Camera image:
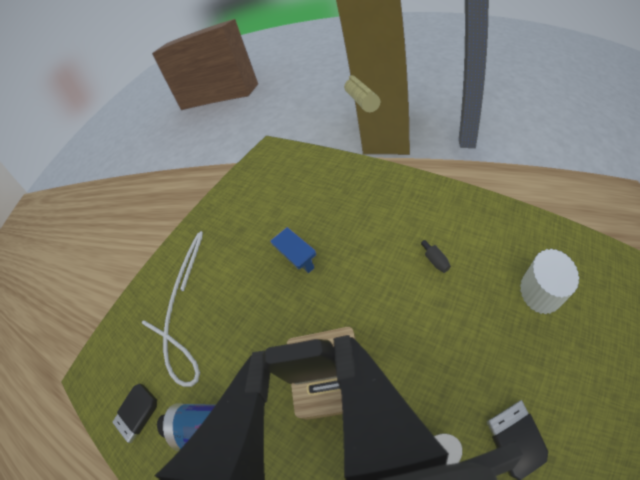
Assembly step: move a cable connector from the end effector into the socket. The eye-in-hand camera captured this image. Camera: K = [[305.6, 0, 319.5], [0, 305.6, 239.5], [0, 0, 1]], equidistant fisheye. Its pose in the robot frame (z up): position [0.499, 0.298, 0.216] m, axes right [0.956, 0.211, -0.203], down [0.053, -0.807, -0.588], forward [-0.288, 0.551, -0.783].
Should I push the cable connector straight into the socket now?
Yes. It's lined up and straight, so guide it straight in.
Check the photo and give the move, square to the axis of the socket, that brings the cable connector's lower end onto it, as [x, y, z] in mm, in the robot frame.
[0.1, 0.1, 0.0]
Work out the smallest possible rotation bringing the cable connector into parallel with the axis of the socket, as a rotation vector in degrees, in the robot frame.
[0, 0, 0]
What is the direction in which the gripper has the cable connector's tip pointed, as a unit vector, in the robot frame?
[0.00, 0.00, -1.00]
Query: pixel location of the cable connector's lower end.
(318, 376)
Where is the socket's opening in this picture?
(330, 386)
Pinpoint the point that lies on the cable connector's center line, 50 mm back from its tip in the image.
(292, 351)
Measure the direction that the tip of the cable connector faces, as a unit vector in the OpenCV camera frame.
[0.20, 0.59, 0.78]
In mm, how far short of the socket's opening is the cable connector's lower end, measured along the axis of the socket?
Hard to tell from nearly end-on: probably 20 to 42 mm. A side view would settle it.
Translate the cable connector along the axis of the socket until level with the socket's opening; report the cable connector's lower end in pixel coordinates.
(329, 386)
